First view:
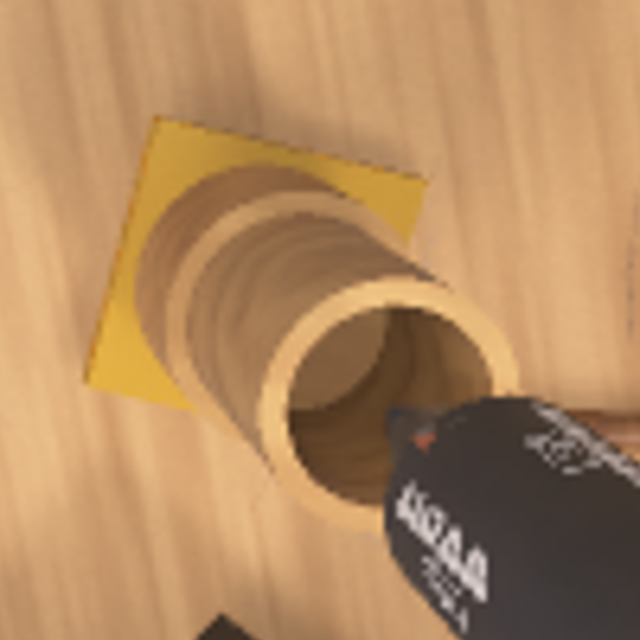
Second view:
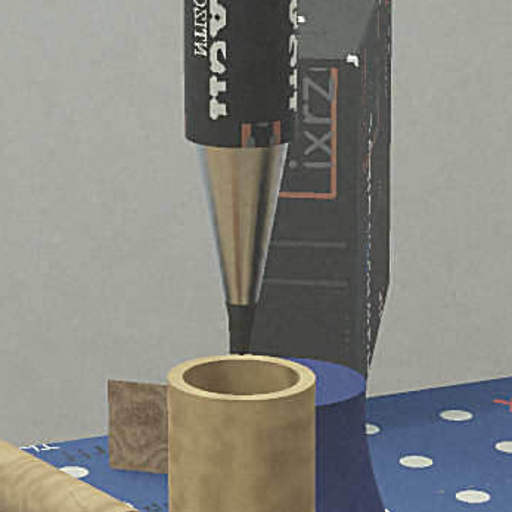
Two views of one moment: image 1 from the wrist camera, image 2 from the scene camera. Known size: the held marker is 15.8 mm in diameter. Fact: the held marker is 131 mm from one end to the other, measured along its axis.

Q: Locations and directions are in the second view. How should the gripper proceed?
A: It's lined up and straight, so slide it straight in.
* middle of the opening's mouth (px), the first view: (389, 407)
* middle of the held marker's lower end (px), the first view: (396, 415)
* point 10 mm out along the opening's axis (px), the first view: (417, 432)
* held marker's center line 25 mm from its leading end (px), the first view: (472, 484)
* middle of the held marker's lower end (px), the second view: (241, 353)
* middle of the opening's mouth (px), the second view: (241, 376)
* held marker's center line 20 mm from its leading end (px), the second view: (241, 219)
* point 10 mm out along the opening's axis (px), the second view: (240, 310)
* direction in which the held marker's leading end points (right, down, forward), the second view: [0.04, 0.97, 0.22]
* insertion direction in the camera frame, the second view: [0.04, 0.97, 0.22]
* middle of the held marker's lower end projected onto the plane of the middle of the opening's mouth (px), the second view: (241, 376)
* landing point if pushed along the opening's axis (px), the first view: (387, 406)
